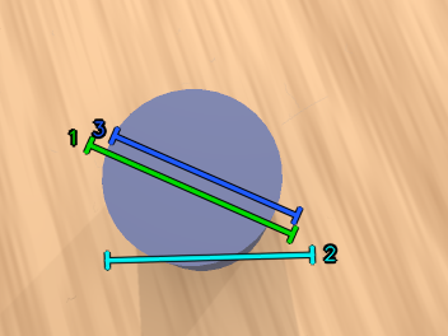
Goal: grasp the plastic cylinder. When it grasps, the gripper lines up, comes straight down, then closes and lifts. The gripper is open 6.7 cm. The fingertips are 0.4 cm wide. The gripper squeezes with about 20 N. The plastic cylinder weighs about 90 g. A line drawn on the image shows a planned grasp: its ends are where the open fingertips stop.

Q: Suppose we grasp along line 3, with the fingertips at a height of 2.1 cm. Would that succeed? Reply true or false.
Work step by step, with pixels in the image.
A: Open fingertips: [114, 135] and [296, 215]
Way in: clear.
The fingers overlap it by 2.9 cm from their tips.
Width at the pads: 4.9 cm
Once gripped, the pads press on it about 5° from head-on.
Weight: about 90 g
Center of mass: [198, 189], 0.6 cm horizontally from the middle of where it's gripped
The pads can hold that.
Answer: true
